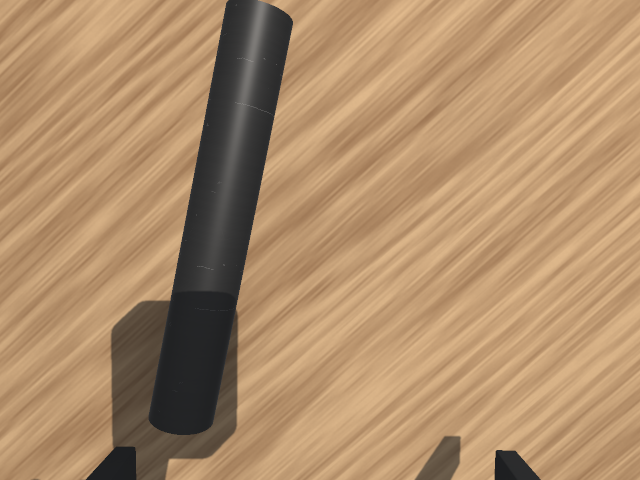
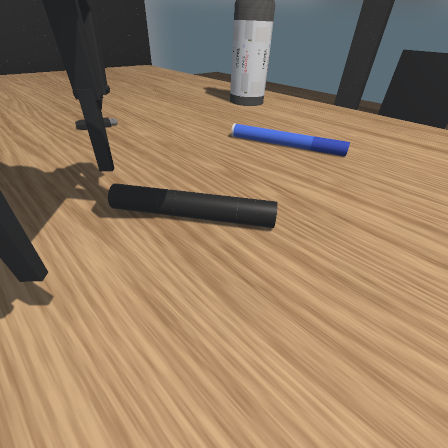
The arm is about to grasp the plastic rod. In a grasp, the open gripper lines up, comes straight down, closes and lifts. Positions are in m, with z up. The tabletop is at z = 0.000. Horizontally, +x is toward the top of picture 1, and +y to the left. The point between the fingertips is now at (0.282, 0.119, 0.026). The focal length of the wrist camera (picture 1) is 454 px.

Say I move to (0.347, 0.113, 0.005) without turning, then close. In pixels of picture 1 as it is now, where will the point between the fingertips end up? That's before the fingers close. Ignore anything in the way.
(335, 223)

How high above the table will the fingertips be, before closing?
0.005 m

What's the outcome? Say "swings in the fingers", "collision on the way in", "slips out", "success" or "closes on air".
success

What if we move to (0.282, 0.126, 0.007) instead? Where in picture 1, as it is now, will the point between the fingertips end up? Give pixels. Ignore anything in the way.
(293, 429)

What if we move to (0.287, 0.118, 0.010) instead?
(320, 419)

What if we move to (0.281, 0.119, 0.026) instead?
(315, 470)
